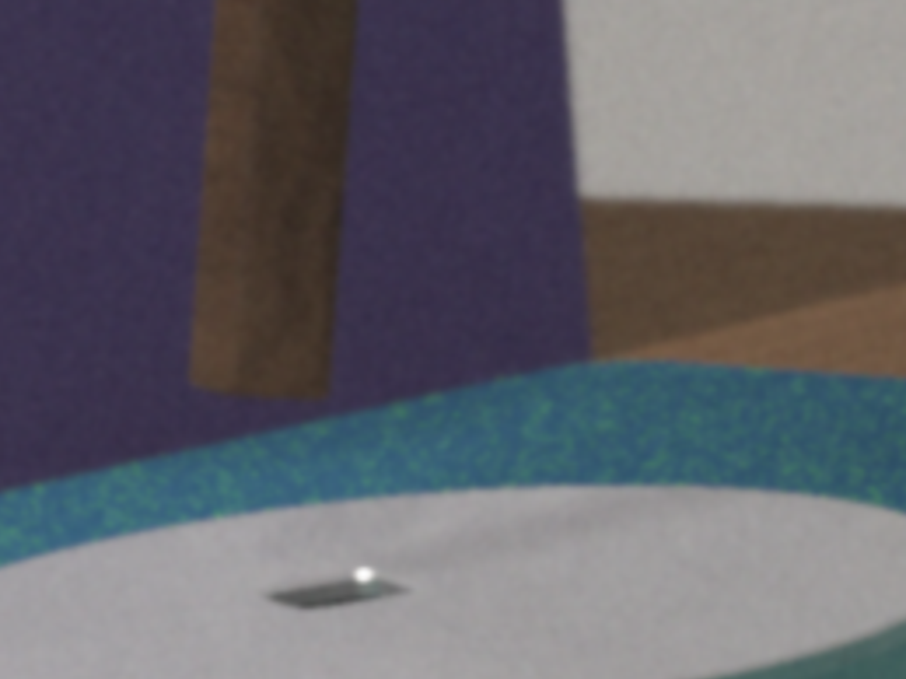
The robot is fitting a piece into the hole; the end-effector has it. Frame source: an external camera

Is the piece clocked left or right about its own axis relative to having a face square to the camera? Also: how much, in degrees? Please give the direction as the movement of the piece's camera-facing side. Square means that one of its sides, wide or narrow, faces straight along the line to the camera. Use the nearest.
right, 21.8°
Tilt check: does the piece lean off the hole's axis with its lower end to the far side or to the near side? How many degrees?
near side, 4.2°
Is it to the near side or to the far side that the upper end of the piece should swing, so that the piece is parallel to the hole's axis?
near side
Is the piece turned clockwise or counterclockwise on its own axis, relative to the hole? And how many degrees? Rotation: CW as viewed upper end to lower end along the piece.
clockwise, 2.8°
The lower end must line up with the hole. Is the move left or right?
right
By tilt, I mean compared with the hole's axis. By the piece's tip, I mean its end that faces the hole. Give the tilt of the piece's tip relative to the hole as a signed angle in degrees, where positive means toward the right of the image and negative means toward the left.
-9.4°
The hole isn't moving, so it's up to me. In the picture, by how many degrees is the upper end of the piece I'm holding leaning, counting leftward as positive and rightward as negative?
-9.4°
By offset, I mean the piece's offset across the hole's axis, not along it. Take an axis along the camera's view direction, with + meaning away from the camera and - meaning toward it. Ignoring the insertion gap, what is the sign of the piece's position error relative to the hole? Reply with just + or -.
-
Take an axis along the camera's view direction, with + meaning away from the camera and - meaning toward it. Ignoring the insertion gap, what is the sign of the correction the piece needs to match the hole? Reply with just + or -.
+
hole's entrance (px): (339, 589)
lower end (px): (259, 393)
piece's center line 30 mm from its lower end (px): (283, 52)
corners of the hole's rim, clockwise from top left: (251, 590), (369, 569), (427, 587), (307, 609)
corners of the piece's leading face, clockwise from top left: (190, 385), (288, 390), (327, 401), (228, 396)
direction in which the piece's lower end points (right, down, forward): [-0.10, 0.99, 0.13]
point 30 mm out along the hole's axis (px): (308, 259)
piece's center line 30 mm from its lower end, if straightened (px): (225, 52)
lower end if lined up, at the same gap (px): (319, 383)
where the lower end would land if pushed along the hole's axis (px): (279, 601)
